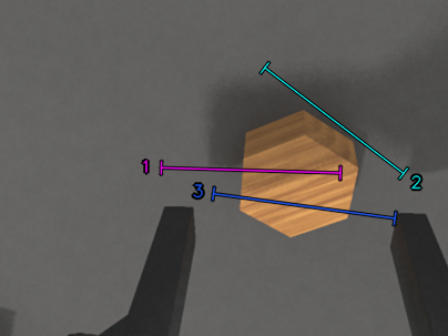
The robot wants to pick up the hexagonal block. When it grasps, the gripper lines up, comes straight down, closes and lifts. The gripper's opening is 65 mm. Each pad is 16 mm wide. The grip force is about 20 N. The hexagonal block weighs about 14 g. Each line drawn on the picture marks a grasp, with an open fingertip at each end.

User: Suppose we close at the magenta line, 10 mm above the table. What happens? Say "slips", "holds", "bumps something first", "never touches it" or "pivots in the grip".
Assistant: bumps something first
